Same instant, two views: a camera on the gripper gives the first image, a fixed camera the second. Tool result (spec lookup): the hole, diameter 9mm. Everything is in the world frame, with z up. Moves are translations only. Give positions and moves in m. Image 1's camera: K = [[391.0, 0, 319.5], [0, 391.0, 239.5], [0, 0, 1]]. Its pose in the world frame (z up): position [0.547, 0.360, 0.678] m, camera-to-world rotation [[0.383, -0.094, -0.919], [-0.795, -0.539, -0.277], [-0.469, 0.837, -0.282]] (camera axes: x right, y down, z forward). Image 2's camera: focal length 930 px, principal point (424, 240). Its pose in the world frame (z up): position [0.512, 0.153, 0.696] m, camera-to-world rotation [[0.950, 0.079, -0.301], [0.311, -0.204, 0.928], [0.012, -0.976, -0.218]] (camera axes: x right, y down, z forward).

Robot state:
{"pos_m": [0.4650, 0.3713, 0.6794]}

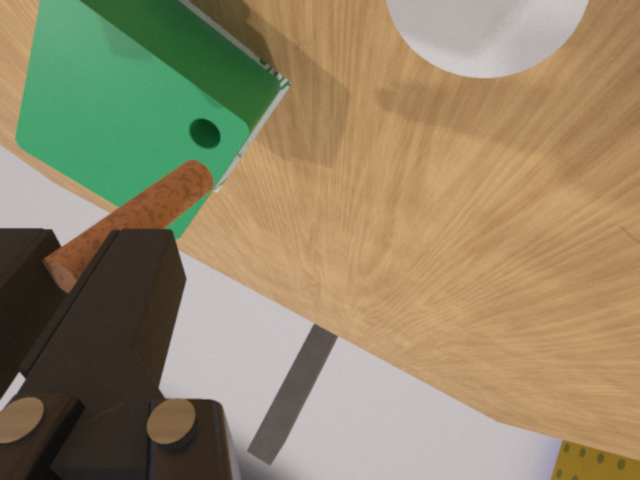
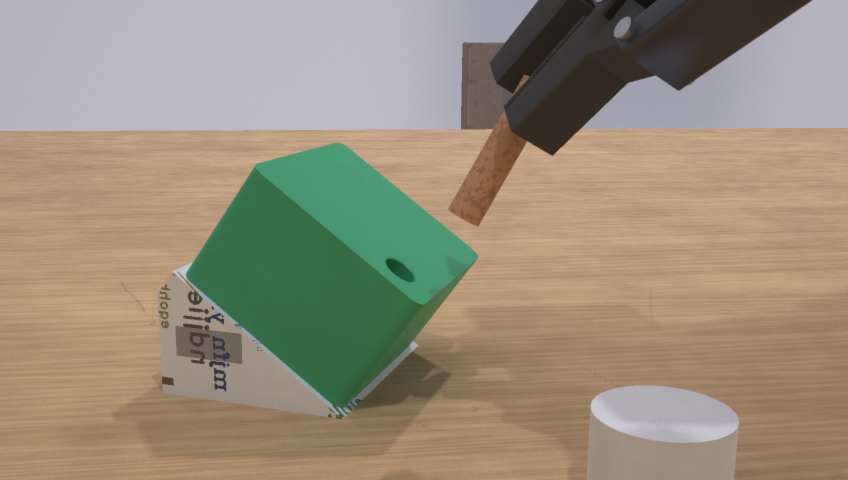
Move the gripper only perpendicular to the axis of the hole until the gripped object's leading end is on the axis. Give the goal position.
[0.4607, 0.3774, 0.6825]
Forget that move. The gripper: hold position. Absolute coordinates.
[0.4650, 0.3713, 0.6794]
